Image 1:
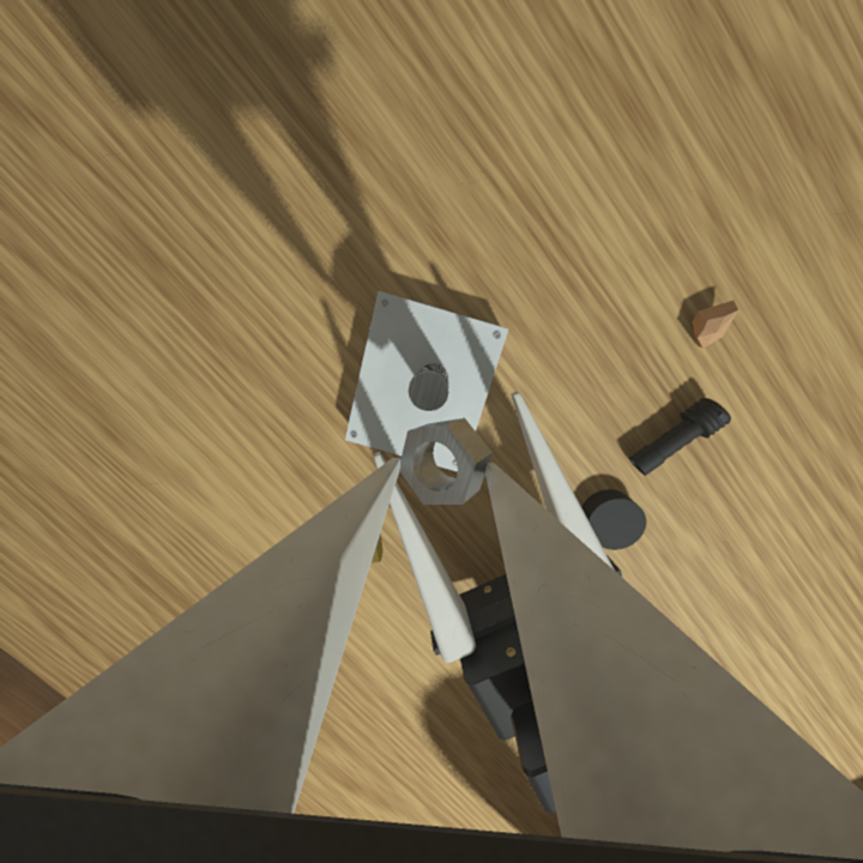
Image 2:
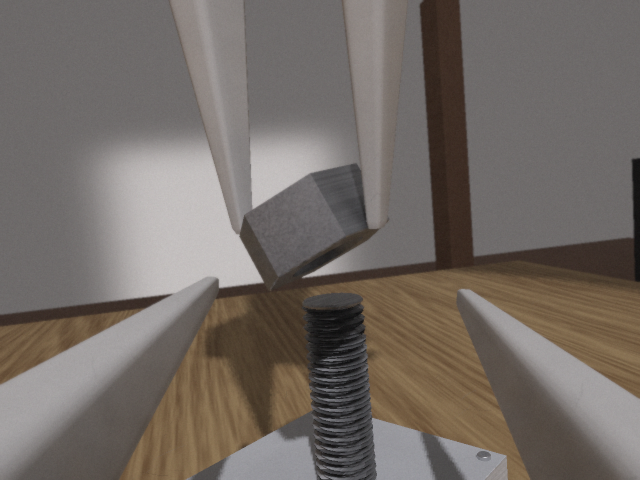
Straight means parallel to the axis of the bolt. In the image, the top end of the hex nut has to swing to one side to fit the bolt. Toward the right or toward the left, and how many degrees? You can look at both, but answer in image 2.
Toward the right, 25°
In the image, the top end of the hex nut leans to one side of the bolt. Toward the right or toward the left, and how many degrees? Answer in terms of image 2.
Toward the left, 25°
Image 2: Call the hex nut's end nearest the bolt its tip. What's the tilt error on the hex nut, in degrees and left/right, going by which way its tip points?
25° right
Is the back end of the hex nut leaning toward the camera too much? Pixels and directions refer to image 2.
No
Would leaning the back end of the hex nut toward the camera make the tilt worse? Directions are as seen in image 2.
No
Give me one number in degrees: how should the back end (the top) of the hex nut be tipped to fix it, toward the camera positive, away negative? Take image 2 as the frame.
+14°
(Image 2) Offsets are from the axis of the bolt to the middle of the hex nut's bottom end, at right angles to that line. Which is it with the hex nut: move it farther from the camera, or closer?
Move it farther from the camera, 28.8 mm.
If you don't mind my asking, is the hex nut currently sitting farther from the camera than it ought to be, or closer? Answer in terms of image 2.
closer
